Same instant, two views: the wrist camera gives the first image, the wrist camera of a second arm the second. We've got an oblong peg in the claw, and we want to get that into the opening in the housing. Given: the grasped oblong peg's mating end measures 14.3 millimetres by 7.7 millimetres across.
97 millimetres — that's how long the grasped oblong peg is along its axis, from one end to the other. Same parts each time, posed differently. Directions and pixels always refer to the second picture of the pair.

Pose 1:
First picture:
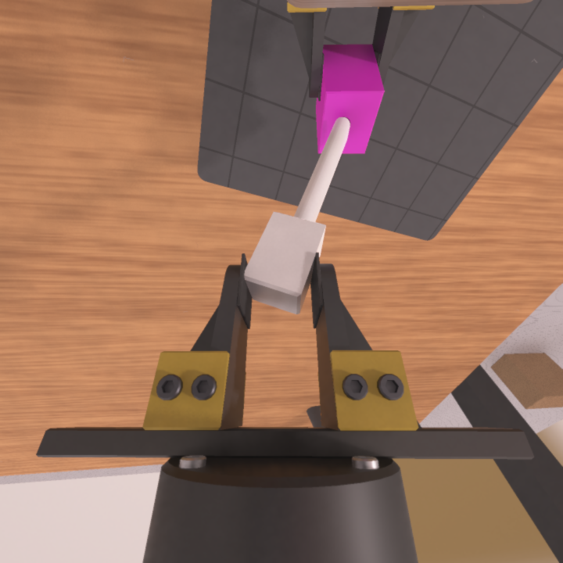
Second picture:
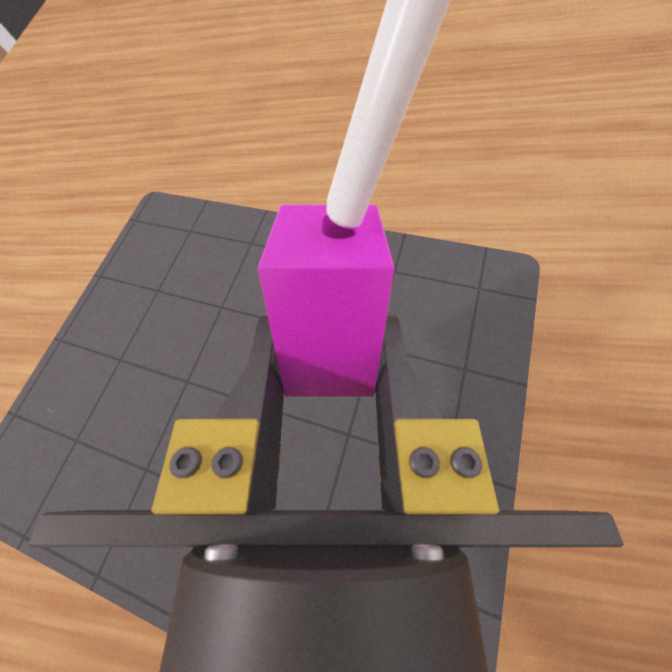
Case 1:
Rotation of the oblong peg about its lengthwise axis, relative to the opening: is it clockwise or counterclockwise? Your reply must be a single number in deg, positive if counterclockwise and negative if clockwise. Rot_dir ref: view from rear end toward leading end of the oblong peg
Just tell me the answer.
+1.1
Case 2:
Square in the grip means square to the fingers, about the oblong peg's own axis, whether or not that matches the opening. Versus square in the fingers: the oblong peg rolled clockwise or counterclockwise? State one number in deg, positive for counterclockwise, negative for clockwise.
+1.2
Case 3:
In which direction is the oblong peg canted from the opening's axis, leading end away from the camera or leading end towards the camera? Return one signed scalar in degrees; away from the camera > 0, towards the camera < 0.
-0.5

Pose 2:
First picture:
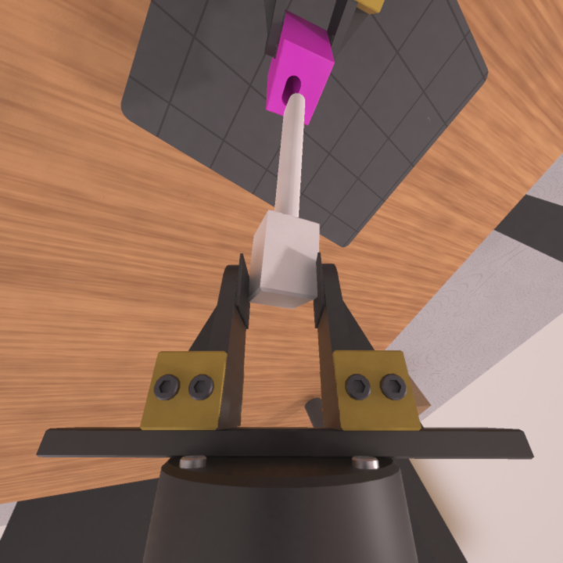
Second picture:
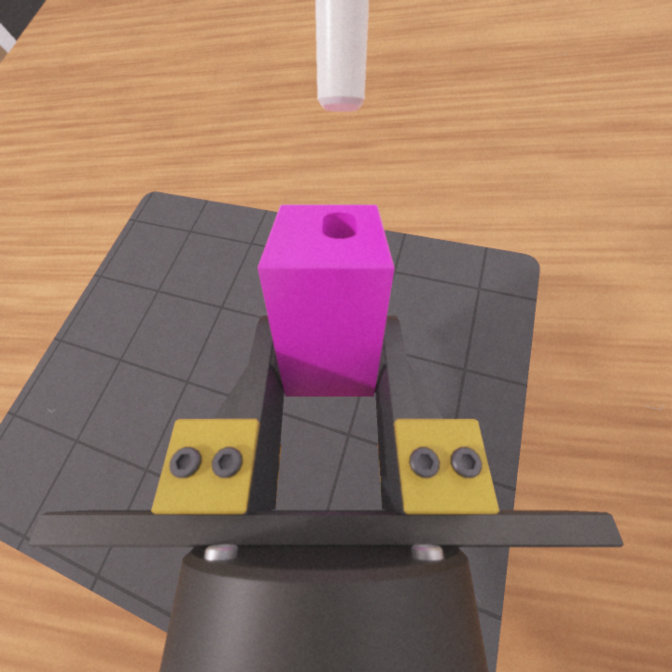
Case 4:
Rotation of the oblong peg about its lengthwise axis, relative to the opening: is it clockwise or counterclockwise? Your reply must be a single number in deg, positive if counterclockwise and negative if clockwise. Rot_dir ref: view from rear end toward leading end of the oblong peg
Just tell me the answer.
-1.7
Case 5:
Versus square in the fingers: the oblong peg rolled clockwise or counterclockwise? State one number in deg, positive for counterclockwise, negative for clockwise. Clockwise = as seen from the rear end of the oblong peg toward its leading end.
-21.7
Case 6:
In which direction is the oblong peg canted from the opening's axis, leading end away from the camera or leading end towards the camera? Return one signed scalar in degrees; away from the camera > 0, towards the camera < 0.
-11.2

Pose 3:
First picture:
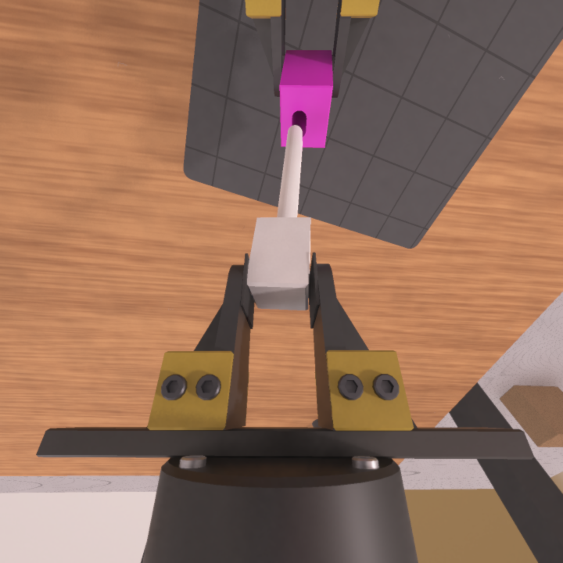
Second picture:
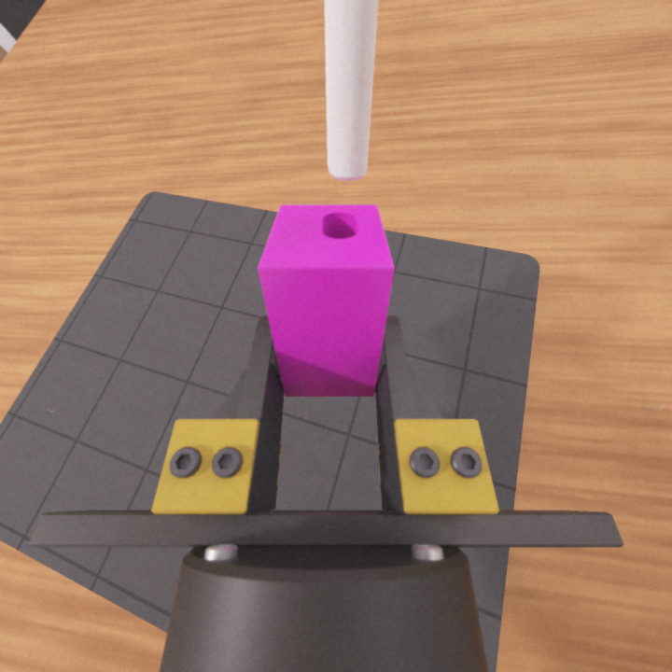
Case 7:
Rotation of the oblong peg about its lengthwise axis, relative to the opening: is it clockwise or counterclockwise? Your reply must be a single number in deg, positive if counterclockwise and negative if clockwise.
+4.2
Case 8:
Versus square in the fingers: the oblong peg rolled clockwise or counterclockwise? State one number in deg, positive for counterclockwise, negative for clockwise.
+4.2
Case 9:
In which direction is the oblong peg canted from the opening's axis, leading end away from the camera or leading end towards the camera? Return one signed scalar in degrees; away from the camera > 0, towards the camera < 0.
0.0

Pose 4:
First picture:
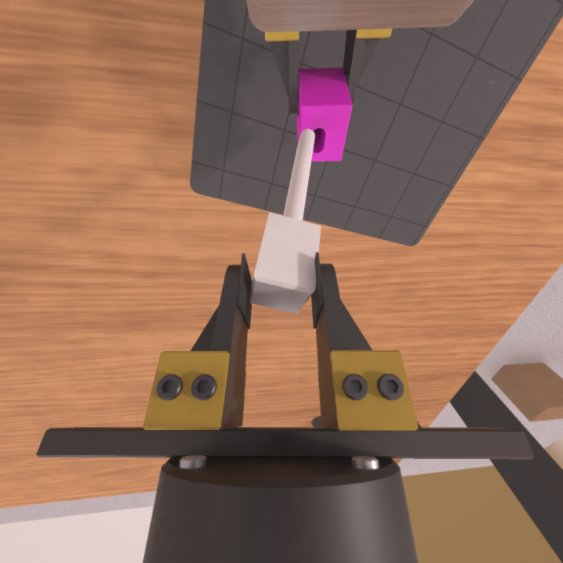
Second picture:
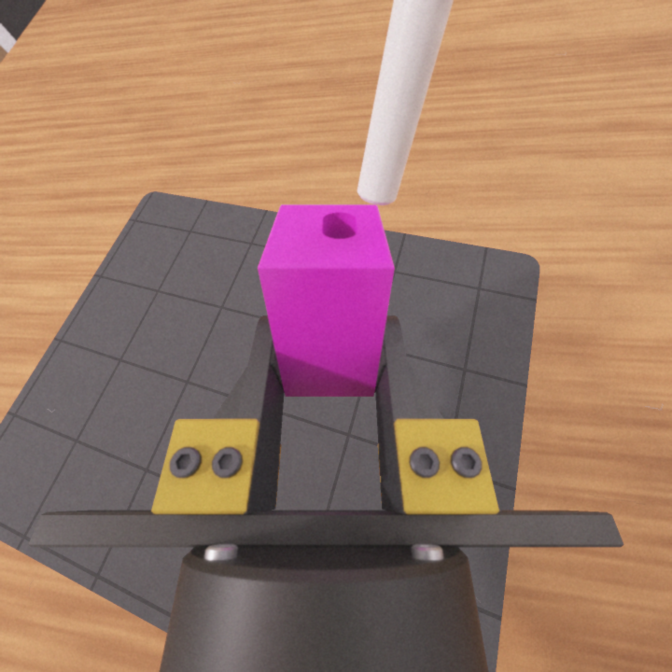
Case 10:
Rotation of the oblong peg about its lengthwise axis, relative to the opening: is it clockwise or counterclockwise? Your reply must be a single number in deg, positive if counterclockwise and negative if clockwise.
-13.2
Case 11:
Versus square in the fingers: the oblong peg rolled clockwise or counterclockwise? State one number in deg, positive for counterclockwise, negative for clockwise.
-13.3
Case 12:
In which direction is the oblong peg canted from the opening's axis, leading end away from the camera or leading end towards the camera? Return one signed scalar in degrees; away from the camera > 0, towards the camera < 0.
+0.6
